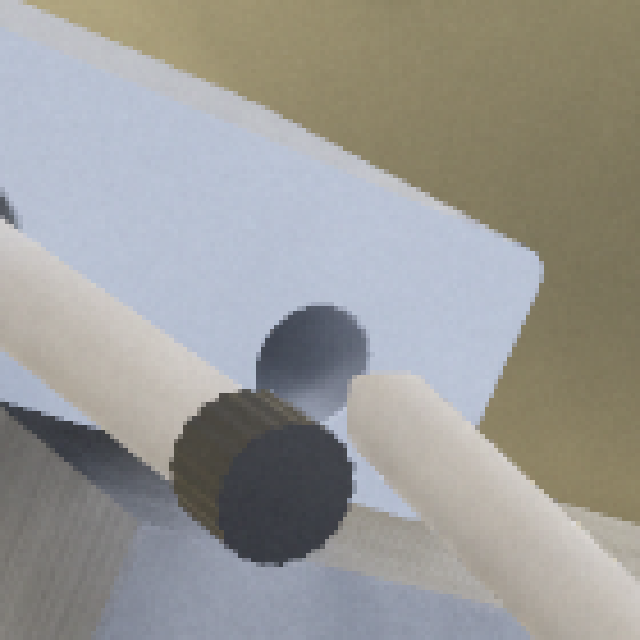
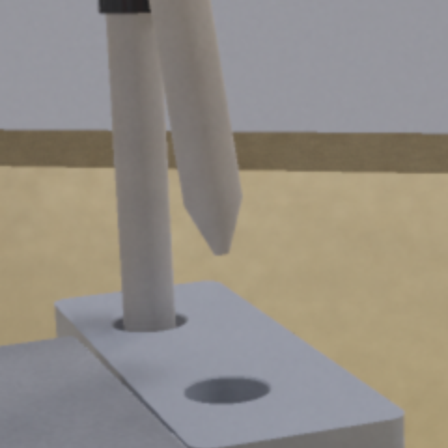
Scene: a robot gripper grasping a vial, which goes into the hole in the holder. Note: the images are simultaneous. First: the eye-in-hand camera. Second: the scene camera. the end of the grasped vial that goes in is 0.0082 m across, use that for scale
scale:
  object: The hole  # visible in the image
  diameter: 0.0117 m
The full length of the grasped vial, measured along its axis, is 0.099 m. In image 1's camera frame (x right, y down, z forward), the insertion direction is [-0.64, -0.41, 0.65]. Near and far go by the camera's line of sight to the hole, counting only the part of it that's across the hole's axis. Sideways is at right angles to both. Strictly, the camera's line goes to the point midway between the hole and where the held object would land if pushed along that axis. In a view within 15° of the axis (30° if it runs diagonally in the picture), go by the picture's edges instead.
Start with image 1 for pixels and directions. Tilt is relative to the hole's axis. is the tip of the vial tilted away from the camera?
yes
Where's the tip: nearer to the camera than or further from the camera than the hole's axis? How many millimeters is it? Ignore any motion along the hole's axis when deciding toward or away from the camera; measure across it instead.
7 mm nearer
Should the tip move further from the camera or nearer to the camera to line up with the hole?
Further
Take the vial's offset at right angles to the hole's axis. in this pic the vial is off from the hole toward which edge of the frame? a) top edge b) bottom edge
a
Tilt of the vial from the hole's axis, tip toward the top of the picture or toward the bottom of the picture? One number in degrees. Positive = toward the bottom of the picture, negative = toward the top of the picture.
-6.1
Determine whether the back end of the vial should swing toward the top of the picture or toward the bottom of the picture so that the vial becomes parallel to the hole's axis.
Up
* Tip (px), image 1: (360, 385)
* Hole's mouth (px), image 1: (313, 367)
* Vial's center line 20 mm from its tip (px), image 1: (453, 478)
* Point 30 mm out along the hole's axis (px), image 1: (491, 485)
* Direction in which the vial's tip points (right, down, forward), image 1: [-0.51, -0.45, 0.73]
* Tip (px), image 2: (221, 254)
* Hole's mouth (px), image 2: (226, 389)
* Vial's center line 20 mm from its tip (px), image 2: (198, 110)
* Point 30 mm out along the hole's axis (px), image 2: (217, 171)
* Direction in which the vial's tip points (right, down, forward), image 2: [0.16, 0.98, 0.11]
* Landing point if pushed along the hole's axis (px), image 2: (227, 372)
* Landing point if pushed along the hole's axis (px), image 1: (263, 321)
